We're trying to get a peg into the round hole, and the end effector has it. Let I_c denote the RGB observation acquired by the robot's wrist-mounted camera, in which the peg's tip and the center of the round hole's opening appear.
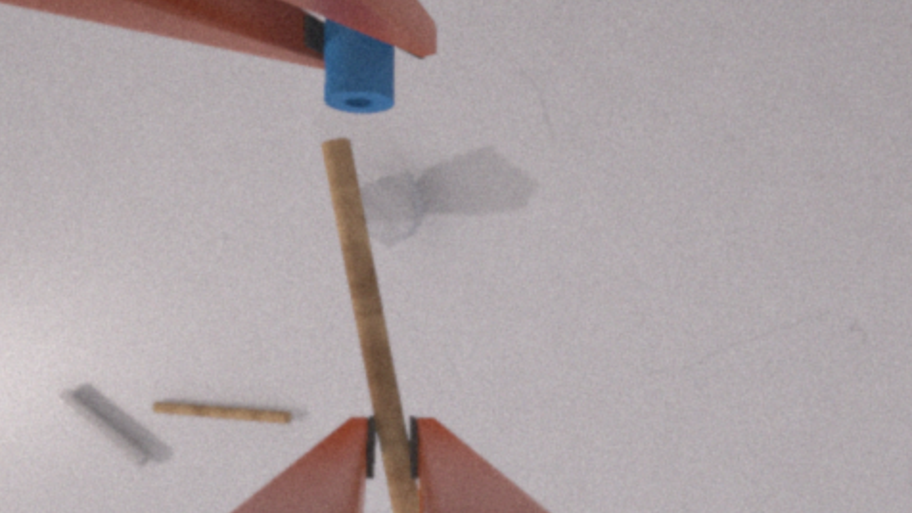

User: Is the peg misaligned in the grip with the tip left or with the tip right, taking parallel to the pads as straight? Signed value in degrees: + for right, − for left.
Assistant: -11.4
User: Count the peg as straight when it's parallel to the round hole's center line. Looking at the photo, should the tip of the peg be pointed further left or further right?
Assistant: It should be pointed further right.
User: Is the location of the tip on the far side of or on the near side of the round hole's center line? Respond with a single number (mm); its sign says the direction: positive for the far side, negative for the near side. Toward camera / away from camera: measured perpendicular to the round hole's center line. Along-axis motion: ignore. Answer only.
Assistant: -9.0
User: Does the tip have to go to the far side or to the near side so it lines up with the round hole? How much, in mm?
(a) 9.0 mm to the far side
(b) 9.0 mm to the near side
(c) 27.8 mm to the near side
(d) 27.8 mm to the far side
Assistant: a
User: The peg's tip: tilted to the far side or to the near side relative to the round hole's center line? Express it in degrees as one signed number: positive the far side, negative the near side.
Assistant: -0.8
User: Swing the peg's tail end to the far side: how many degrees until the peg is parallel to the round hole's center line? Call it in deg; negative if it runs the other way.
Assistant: -0.8
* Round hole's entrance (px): (359, 102)
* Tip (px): (335, 142)
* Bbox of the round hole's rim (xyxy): [344, 98, 374, 107]
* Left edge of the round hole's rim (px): (344, 102)
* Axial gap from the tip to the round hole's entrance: 9.3 mm
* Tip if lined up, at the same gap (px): (359, 158)
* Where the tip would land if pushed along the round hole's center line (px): (336, 83)
